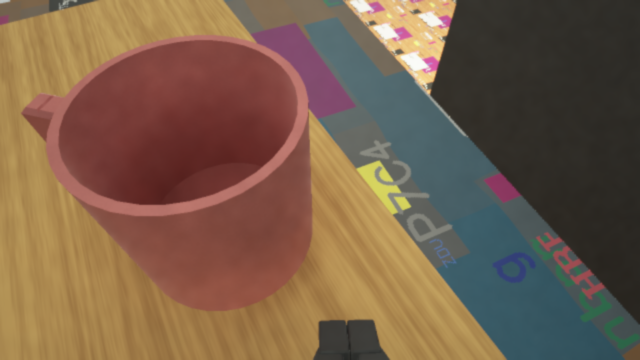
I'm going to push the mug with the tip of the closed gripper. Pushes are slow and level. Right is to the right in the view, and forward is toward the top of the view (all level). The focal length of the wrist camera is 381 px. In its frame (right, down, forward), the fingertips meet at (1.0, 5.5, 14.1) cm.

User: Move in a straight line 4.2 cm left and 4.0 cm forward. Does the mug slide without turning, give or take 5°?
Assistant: Yes

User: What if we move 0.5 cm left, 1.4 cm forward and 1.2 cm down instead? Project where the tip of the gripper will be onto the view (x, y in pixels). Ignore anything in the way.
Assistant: (331, 301)

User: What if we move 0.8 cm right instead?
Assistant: (367, 328)
